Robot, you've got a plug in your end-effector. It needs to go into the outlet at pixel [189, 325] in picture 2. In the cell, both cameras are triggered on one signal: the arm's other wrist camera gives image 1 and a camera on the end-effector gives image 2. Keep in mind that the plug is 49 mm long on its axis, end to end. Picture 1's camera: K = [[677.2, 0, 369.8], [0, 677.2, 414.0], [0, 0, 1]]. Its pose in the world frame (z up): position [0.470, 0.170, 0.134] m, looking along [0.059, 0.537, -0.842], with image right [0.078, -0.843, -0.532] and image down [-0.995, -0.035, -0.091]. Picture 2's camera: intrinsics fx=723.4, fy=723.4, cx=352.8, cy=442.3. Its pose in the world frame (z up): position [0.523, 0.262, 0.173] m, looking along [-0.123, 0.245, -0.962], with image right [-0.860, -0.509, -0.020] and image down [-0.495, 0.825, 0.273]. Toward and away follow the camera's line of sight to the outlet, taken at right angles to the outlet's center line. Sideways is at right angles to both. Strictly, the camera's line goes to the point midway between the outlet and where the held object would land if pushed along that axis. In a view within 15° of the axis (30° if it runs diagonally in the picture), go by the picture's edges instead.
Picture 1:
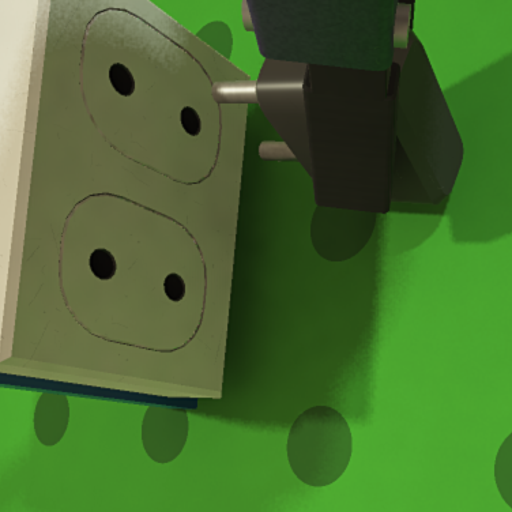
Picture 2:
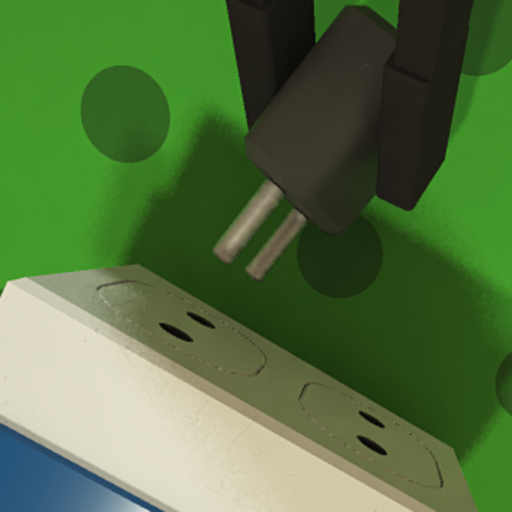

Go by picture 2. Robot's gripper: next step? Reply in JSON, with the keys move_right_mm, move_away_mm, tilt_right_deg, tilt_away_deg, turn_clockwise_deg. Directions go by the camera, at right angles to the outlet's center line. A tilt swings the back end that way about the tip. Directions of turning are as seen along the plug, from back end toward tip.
{"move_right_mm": -2.8, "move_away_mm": -13.6, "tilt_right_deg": -10, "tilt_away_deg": -3, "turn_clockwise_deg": -15}
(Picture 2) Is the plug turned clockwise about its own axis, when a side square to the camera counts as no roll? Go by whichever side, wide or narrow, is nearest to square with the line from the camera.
yes
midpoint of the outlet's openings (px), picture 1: (158, 101)
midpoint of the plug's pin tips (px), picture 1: (241, 123)
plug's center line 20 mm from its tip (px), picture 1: (313, 123)
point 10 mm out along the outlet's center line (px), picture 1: (190, 91)
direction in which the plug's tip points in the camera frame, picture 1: [-0.86, -0.21, 0.47]
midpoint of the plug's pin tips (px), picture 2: (236, 268)
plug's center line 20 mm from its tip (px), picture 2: (300, 187)
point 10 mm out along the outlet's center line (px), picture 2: (214, 278)
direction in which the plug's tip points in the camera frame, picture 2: [-0.64, 0.75, 0.14]
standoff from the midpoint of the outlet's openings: 11.9 mm
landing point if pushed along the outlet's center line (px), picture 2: (209, 319)
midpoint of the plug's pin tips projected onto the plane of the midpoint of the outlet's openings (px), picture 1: (204, 133)
